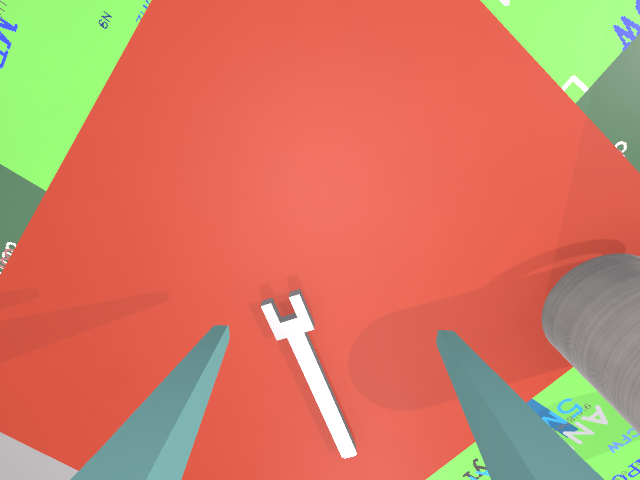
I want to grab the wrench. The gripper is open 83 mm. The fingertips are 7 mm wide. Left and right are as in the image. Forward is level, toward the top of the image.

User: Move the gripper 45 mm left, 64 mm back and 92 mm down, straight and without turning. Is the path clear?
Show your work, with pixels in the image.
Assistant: Path of the gripper's tip: (333, 333) to (264, 333)
Height above the table: 115 mm to 23 mm
Nothing is in the way.
Answer: Yes.
